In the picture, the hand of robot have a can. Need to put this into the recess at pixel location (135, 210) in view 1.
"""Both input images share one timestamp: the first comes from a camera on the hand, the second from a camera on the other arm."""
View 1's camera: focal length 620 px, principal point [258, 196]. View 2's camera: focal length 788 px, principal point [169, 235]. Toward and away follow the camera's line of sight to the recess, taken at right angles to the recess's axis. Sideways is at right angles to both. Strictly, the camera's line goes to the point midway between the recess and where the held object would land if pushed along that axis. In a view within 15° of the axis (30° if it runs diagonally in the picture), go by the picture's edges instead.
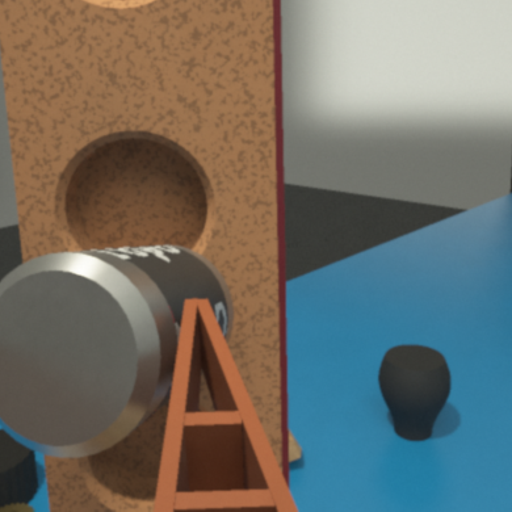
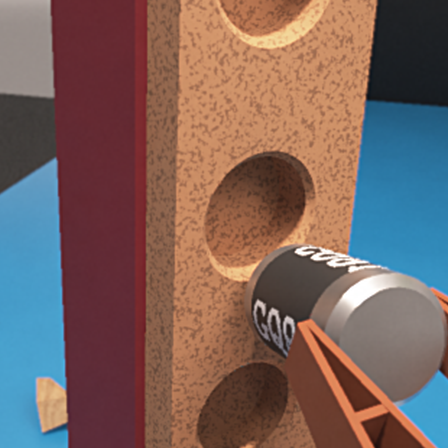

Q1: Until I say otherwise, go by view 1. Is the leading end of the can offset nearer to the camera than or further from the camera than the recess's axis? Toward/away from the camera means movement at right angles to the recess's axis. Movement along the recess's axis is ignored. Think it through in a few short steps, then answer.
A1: View 1: leading end at [171, 311], recess at [135, 210]
View 2: leading end at [292, 296], recess at [261, 217]
Let g be the gap along the axis, d the offset away from view 1's camera, and s the offset to the right in view 1
s ≈ 12.4 mm
In view 1 it looks 12.4 mm out along the axis: 0.26 g + 0.95 d - 0.2 s = 12.4
In view 2 it looks 14.5 mm out along the axis: 0.67 g + 0.13 d + 0.73 s = 14.5
Solving: g = 5.4 mm, d = 14.2 mm
=> Further

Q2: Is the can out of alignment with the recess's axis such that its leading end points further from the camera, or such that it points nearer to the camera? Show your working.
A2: Leading end at [171, 311]
30 mm back along its center line: [97, 341]
If it were straight, that would be at [152, 397]
The difference has a component of 30.2 px nearer to the camera
At about 6.92 px/mm, that's 30.2 / 6.92 = 4.4 mm
Its rear end leans asin(4.4 / 30) = 8° that way, so its leading end points further from the camera
=> Further

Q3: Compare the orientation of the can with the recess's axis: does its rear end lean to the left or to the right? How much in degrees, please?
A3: Left, 18°
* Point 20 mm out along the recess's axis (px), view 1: [117, 239]
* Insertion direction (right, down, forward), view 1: [-0.06, -0.20, 0.98]
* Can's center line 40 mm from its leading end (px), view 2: [389, 344]
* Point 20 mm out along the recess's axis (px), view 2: [322, 251]
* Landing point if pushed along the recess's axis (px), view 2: [278, 287]
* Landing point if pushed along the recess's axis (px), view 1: [173, 301]

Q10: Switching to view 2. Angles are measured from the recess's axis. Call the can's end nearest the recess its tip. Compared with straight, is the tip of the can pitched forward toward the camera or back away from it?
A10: The tip is pitched back away from the camera.
